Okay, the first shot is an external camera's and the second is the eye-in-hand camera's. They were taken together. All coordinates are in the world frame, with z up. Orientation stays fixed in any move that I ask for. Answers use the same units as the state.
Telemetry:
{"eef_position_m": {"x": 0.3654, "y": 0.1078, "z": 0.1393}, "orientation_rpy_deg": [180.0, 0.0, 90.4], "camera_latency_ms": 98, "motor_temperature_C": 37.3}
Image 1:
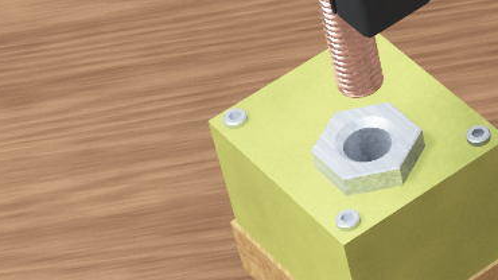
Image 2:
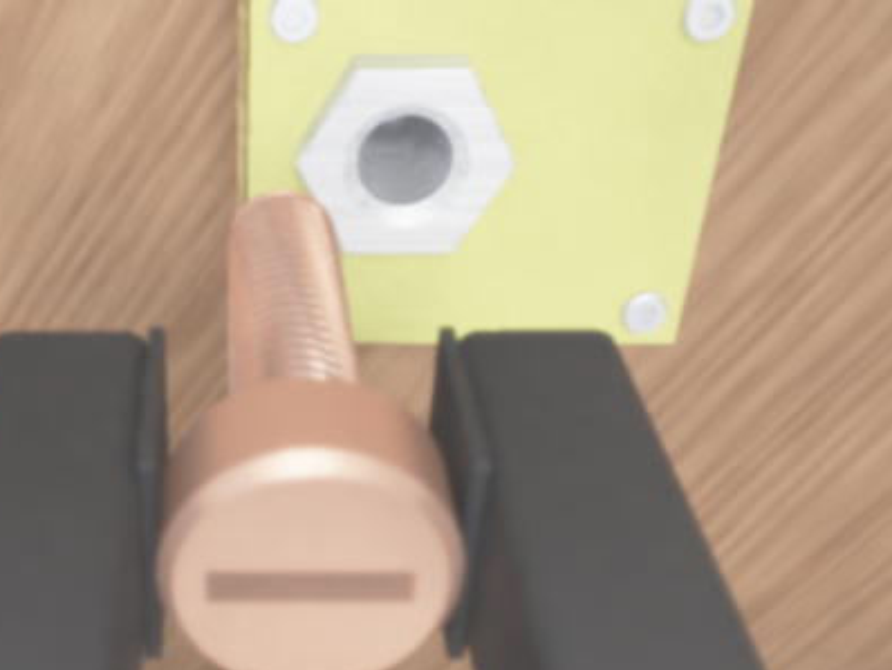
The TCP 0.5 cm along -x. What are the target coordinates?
{"x": 0.3604, "y": 0.1078, "z": 0.1393}
